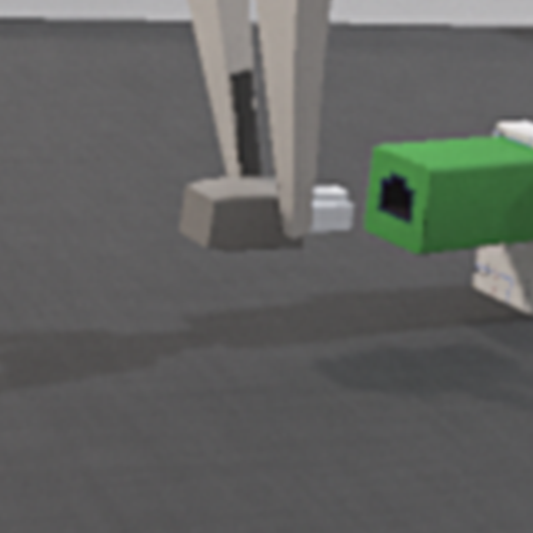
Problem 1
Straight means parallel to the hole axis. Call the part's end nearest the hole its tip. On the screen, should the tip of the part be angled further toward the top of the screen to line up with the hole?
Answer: Yes
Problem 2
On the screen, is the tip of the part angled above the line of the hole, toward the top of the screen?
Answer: No
